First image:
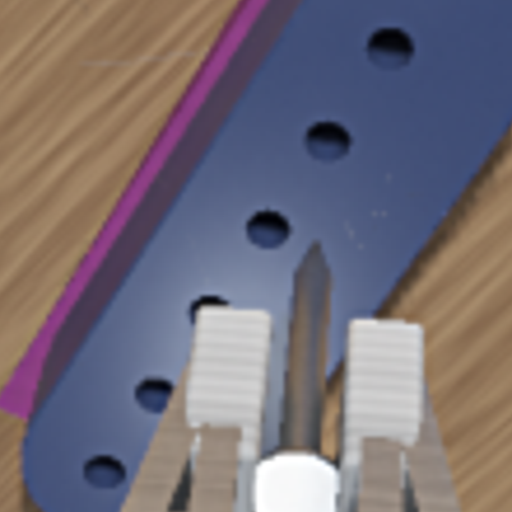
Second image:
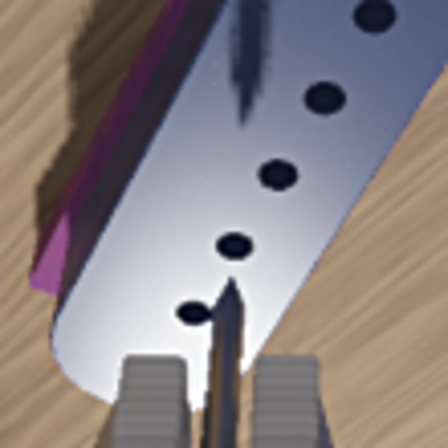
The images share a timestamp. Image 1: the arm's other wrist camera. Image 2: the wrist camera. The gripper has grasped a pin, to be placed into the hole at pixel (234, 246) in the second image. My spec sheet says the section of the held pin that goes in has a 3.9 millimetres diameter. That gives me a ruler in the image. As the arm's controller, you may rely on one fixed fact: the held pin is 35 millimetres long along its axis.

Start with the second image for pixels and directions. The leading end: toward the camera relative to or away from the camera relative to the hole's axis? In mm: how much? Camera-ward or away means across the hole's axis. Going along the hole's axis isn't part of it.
Toward, 5 mm

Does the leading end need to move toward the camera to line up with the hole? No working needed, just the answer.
No

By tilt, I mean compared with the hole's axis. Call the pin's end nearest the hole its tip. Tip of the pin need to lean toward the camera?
Yes

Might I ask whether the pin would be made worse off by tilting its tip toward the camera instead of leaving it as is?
No
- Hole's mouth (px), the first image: [327, 141]
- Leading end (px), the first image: [315, 241]
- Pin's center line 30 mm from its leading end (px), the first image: [299, 448]
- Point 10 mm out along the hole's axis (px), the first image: [324, 188]
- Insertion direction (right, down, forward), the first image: [-0.01, -0.44, 0.90]
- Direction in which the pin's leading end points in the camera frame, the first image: [0.00, -0.52, 0.85]
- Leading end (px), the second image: [232, 277]
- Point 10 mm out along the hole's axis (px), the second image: [230, 302]
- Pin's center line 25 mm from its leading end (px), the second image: [220, 422]
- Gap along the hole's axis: 12 mm
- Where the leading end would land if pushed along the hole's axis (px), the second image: [236, 213]
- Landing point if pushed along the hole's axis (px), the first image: [319, 185]
